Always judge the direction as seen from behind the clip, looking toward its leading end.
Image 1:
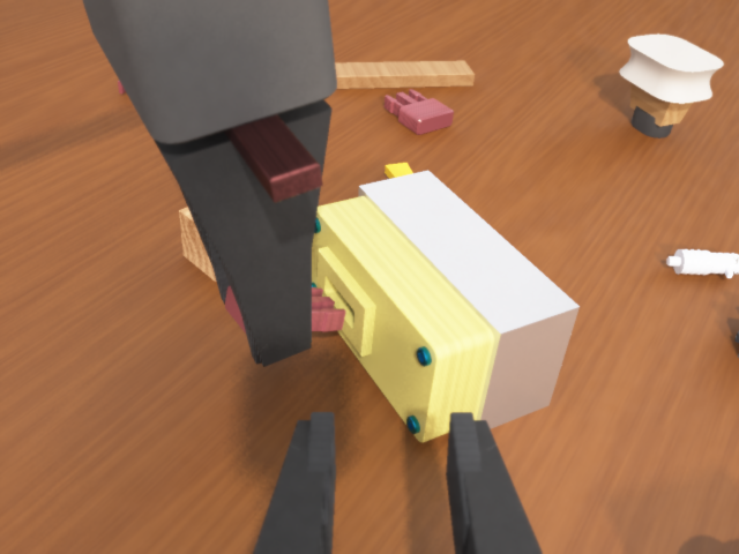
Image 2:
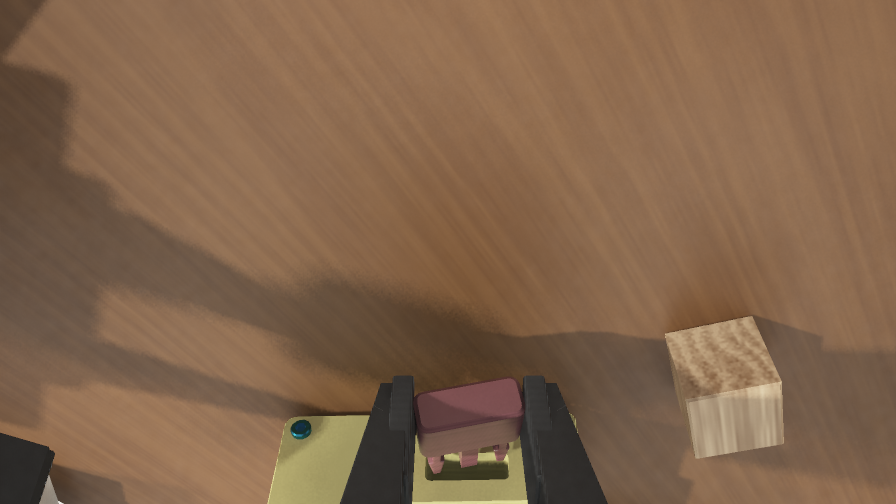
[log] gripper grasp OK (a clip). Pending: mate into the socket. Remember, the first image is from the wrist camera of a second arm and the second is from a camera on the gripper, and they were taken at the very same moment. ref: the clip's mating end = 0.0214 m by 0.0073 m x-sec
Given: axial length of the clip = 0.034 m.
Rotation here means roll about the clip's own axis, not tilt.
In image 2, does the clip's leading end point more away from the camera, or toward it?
away
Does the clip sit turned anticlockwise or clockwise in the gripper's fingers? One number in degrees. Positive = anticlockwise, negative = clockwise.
11
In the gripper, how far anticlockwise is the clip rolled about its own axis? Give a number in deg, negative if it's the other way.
11
